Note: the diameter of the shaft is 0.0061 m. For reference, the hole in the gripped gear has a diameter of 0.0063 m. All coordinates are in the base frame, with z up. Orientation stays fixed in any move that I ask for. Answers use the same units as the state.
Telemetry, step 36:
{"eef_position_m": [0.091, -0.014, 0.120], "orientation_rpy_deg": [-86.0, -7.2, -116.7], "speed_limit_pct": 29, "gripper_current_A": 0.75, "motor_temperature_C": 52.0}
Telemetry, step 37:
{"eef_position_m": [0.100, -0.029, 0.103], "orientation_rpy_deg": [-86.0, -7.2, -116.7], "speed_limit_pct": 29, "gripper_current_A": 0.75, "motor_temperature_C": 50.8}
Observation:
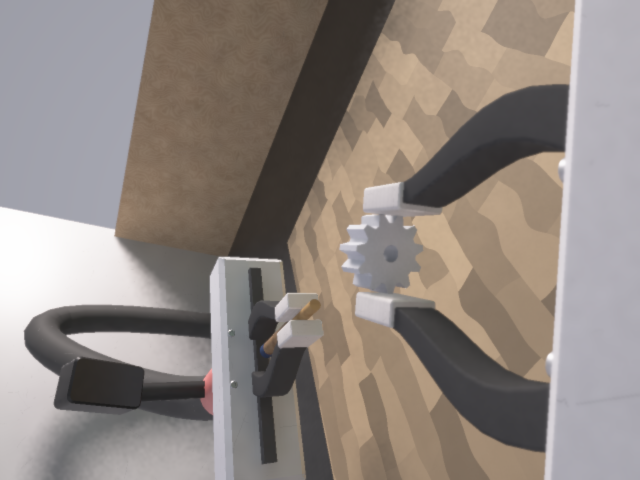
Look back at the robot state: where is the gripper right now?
[0.100, -0.029, 0.103]

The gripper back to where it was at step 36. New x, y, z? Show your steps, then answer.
Now at [0.100, -0.029, 0.103]
Move by [-0.009, 0.015, 0.017]
x: 0.100 - 0.009 = 0.091
y: -0.029 + 0.015 = -0.014
z: 0.103 + 0.017 = 0.120
Answer: [0.091, -0.014, 0.120]
